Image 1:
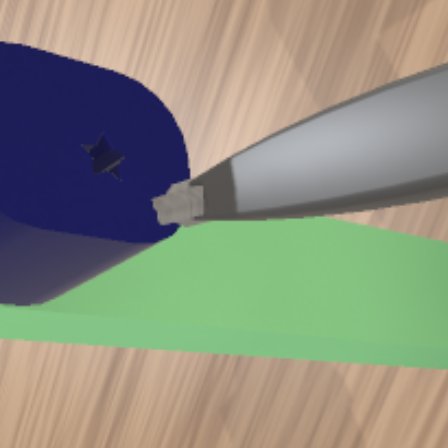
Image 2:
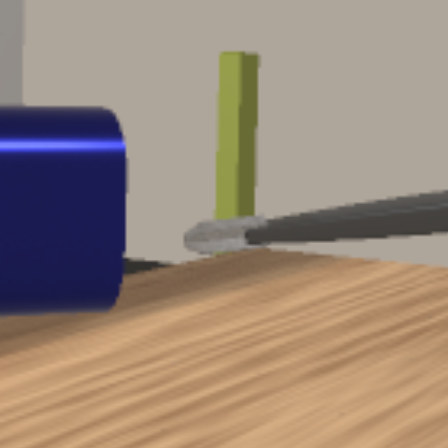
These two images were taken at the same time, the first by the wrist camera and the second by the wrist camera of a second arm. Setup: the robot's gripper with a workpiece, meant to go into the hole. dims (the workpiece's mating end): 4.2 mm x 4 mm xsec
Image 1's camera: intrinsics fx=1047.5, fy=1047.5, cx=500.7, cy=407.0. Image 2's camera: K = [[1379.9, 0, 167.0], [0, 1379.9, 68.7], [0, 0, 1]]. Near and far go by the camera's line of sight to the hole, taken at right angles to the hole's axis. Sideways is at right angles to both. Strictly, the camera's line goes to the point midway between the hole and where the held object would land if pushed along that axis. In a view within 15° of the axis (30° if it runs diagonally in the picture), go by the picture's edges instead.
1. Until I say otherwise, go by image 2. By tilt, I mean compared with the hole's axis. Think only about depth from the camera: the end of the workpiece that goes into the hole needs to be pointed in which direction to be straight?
Toward the camera
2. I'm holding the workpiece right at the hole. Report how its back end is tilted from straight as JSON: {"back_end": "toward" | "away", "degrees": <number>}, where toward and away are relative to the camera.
{"back_end": "toward", "degrees": 13.0}
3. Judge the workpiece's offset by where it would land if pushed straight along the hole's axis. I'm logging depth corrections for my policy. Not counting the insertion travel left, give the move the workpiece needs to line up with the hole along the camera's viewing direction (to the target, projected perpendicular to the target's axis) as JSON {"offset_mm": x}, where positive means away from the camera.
{"offset_mm": 8}
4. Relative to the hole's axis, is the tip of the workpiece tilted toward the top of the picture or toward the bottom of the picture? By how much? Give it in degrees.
Down, 4.9°
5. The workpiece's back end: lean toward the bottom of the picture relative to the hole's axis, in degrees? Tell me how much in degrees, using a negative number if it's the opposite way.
-4.9
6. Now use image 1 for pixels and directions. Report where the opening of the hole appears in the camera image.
[105, 157]
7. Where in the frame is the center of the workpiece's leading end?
[162, 210]
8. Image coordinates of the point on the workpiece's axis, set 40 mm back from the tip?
[423, 138]
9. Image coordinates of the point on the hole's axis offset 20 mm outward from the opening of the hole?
[220, 80]
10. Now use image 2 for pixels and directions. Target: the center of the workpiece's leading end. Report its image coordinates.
[185, 241]
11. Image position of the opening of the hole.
[100, 230]
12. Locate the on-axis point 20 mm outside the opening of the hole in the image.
[243, 226]
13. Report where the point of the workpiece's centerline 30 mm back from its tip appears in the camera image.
[416, 215]
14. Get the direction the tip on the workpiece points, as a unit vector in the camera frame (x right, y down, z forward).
[-0.98, 0.09, -0.17]
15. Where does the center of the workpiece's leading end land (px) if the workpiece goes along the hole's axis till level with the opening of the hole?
[123, 243]
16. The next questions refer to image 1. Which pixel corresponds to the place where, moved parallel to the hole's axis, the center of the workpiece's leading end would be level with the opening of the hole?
[118, 235]
